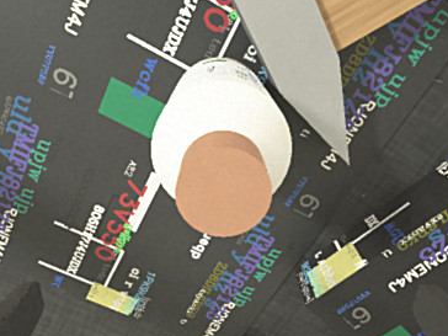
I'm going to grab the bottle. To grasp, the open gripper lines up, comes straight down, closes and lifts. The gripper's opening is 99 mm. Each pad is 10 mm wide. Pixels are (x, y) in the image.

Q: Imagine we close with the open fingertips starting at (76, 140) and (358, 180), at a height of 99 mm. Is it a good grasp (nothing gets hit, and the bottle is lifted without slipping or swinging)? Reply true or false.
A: true
